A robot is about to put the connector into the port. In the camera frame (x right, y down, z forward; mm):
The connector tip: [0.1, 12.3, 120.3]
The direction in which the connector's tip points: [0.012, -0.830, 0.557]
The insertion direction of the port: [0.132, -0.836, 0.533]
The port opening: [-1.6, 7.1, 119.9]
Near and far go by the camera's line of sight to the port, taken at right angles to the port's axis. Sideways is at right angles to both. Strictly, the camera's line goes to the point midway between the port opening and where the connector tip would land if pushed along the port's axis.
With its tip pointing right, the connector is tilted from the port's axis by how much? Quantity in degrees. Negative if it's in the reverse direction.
-7
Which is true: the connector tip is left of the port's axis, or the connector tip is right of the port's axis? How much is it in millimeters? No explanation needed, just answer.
Right, 2.5 mm
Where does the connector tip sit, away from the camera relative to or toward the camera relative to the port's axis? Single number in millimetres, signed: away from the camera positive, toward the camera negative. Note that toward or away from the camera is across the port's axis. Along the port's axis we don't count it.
3.0
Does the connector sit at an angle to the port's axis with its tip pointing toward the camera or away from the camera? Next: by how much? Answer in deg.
Away, 2 degrees
